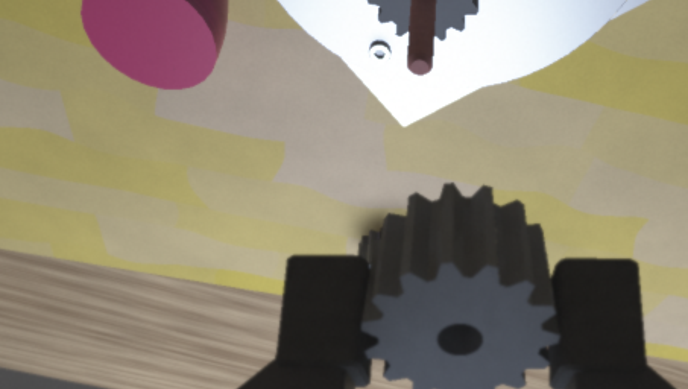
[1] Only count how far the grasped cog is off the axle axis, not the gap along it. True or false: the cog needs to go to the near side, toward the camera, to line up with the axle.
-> False
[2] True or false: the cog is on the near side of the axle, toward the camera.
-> True
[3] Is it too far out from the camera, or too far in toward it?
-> Too far in toward the camera, 4 mm.
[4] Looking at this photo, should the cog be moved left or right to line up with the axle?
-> It should be moved left.
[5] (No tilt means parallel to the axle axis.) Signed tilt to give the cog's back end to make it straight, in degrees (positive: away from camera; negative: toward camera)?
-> +15°
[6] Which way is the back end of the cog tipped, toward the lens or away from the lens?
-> Toward the lens
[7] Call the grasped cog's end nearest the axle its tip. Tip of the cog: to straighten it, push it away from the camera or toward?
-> Toward
